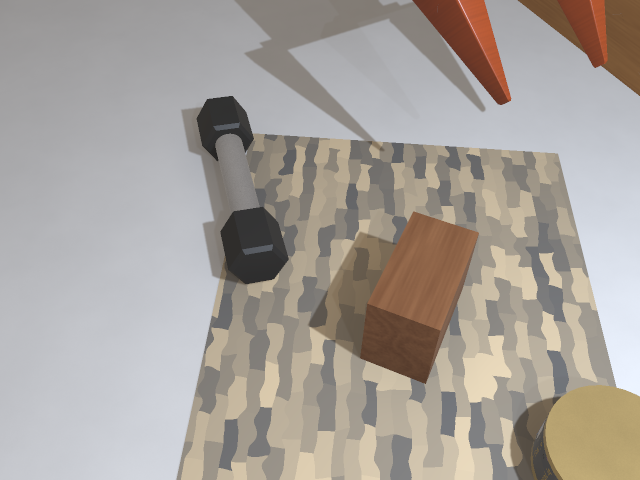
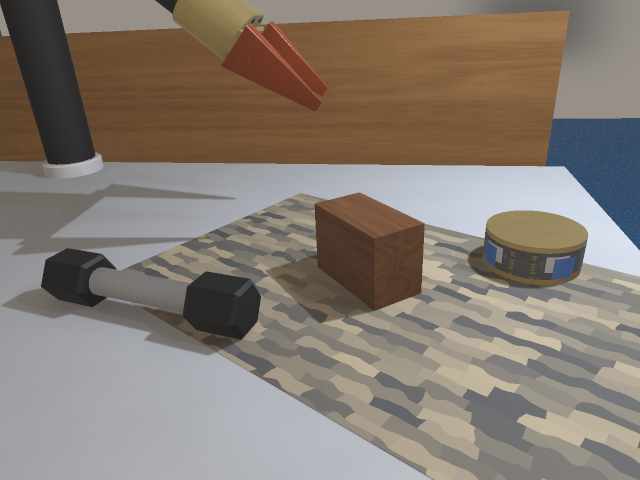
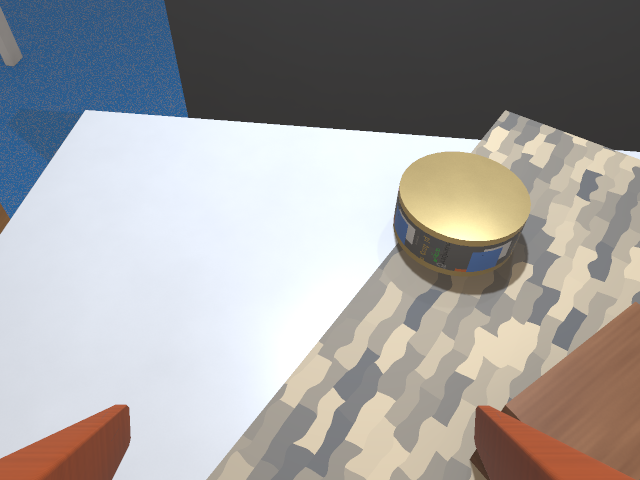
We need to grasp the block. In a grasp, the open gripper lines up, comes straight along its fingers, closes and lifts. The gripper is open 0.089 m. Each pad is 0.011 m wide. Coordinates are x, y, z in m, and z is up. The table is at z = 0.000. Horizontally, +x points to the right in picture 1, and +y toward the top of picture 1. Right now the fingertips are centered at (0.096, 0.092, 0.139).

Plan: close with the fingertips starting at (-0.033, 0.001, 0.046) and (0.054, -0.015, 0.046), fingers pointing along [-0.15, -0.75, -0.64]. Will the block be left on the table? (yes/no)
no
